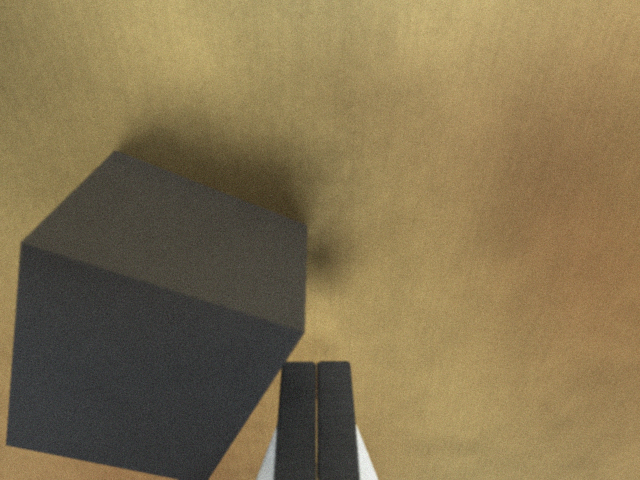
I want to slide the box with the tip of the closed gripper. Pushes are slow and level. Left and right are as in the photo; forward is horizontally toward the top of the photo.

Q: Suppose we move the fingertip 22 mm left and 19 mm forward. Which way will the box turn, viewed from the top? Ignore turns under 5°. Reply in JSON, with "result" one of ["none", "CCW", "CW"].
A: {"result": "CCW"}

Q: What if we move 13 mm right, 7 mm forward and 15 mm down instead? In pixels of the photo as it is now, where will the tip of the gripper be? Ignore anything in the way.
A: (362, 309)

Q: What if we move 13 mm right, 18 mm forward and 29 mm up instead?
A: (388, 441)
